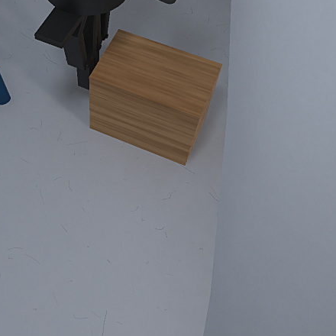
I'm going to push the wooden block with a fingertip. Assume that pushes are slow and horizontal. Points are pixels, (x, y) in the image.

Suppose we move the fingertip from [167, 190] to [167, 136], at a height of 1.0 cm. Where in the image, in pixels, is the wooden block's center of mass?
[152, 98]

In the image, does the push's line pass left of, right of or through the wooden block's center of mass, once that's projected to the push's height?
Right of it

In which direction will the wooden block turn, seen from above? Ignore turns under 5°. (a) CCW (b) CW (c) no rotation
a
